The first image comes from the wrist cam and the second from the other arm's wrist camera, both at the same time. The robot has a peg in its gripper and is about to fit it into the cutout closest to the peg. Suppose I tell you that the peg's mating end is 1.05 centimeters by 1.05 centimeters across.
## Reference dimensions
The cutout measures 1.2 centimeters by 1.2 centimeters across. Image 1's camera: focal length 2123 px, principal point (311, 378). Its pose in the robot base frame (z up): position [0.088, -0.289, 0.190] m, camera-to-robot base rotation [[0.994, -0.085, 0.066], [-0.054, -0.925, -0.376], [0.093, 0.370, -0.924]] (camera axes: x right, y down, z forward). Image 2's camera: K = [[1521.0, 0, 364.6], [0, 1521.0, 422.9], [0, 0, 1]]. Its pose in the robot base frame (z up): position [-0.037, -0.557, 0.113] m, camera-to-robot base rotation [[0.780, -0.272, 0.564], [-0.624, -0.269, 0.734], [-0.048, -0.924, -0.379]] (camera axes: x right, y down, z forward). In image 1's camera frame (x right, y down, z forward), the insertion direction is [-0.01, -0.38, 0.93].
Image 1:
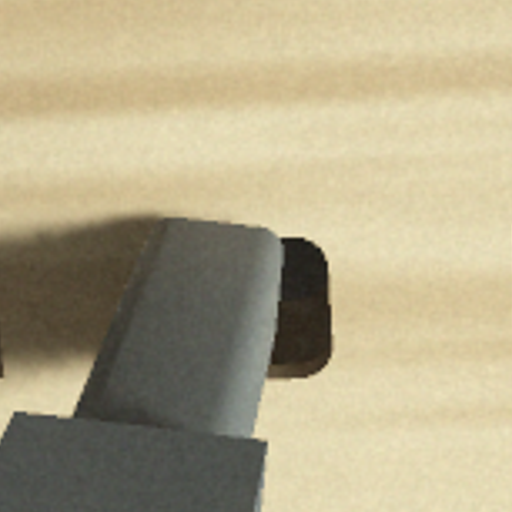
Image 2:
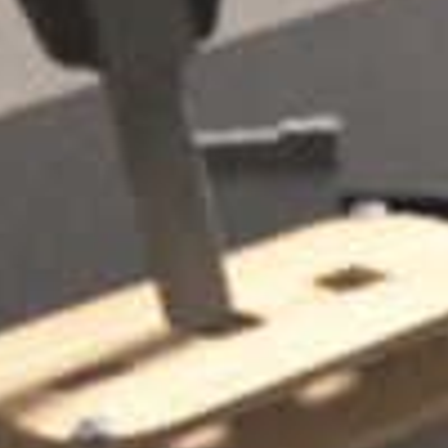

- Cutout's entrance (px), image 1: (255, 311)
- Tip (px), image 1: (212, 285)
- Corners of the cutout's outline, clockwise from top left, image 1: (174, 243), (326, 235), (334, 376), (185, 384)
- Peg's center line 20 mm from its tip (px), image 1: (181, 382)
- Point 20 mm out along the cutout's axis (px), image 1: (252, 408)
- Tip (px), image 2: (199, 314)
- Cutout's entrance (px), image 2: (226, 325)
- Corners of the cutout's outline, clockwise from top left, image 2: (178, 328), (235, 307), (275, 322), (216, 344)
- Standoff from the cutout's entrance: 2 mm
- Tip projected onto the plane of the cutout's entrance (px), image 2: (201, 326)
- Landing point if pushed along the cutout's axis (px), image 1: (213, 276)

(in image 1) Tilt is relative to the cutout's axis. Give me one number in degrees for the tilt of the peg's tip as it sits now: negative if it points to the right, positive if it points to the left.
-4°

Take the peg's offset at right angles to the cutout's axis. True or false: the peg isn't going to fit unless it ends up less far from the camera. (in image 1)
False

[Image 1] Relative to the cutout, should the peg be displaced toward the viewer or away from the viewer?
Away from the viewer

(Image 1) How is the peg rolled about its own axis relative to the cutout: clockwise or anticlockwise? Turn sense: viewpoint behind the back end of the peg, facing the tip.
Clockwise

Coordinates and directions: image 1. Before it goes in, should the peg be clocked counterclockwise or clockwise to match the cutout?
counterclockwise

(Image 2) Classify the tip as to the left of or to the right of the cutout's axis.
Left
